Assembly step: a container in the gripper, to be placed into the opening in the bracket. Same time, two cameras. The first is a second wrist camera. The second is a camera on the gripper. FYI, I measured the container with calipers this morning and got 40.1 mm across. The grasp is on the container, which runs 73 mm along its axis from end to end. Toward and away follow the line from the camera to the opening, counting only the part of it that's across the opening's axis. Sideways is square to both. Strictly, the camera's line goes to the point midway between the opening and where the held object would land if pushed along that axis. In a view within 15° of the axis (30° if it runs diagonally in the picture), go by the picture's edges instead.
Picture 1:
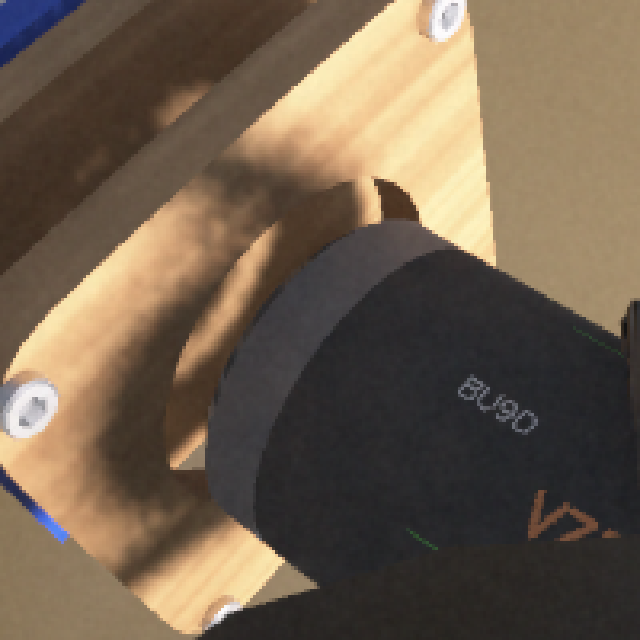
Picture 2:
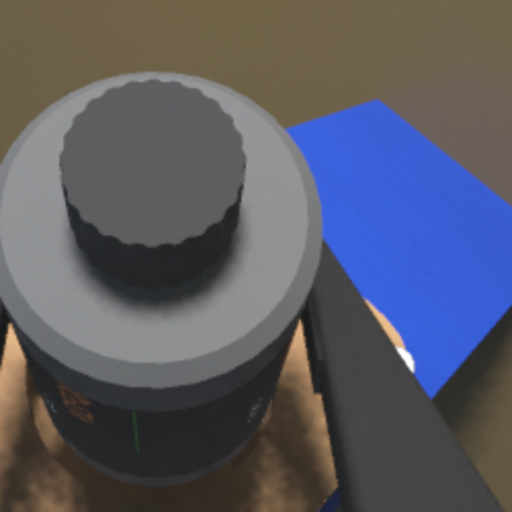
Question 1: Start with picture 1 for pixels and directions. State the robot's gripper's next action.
It's lined up and straight, so guide it straight in.
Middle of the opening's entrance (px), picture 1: (305, 347)
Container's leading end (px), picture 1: (320, 366)
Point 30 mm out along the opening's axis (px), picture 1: (517, 487)
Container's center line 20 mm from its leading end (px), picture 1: (458, 459)
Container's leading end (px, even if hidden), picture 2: (157, 359)
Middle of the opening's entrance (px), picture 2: (151, 364)
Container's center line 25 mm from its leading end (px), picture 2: (156, 309)
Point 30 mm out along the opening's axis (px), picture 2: (149, 304)
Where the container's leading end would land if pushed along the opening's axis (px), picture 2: (157, 363)
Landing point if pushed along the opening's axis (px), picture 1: (303, 354)
